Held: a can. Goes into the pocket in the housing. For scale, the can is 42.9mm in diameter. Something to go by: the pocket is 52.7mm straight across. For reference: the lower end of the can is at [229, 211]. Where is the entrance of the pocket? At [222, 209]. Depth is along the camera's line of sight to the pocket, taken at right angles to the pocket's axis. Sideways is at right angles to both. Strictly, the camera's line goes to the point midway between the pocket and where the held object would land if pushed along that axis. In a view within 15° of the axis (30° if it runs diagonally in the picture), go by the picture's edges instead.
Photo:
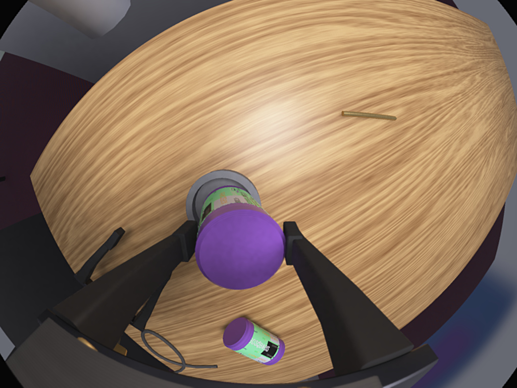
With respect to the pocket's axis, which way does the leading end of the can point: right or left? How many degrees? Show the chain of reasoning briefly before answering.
Leading end at [229, 211]
50 mm back along its center line: [236, 237]
If it were straight, that would be at [221, 238]
The difference has a component of 14.7 px right
At about 1.84 px/mm, that's 14.7 / 1.84 = 8.0 mm
Its rear end leans asin(8.0 / 50) = 9° that way, so its leading end points left
Answer: 9° left
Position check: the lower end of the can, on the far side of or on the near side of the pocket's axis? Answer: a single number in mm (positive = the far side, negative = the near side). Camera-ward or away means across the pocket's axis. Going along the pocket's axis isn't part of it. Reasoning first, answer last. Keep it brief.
Leading end at [229, 211], pocket at [222, 209]
Gap along the axis ≈ 6.1 mm
Pushed straight in, it lands at [229, 209]
Its miss has a component of 2.5 px to the near side
Scale that way ≈ 1.16 px/mm
Offset = 2.5 / 1.16 = 2.2 mm
Answer: -2.2
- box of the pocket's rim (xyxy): [192, 177, 254, 238]
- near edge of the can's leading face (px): [237, 188]
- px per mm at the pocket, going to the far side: 1.2
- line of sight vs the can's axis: 17°
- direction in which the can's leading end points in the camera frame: [-0.25, -0.21, 0.94]
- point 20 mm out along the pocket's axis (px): [219, 217]
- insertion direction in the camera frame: [-0.09, -0.21, 0.97]
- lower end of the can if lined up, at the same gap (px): [221, 211]
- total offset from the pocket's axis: 5.8 mm
